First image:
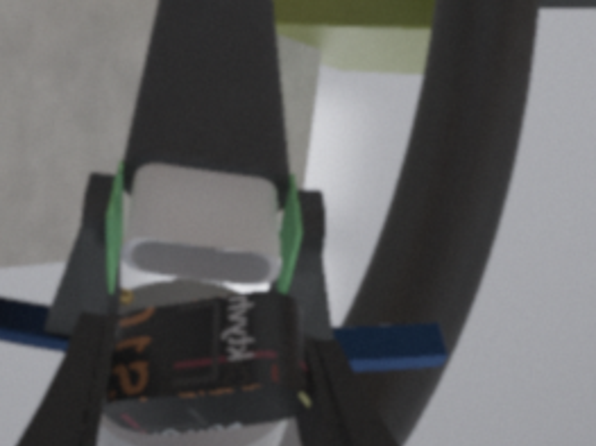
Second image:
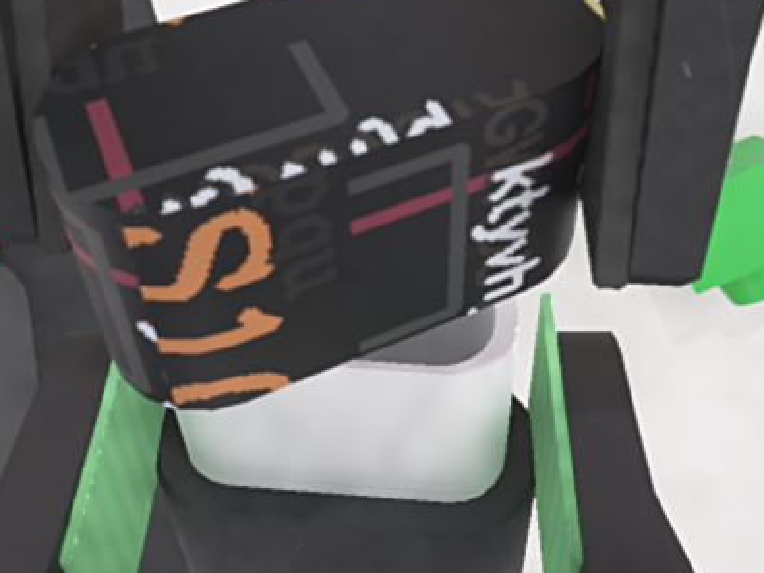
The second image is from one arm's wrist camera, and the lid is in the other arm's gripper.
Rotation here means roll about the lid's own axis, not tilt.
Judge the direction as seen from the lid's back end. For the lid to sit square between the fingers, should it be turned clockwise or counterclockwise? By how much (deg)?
29.9° clockwise
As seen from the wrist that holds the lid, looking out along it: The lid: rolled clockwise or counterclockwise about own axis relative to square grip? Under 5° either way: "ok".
Counterclockwise
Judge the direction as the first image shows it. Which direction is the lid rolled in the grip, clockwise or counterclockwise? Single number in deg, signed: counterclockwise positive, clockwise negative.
29.9
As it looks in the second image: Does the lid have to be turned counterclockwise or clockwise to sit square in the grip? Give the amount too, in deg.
29.9° clockwise
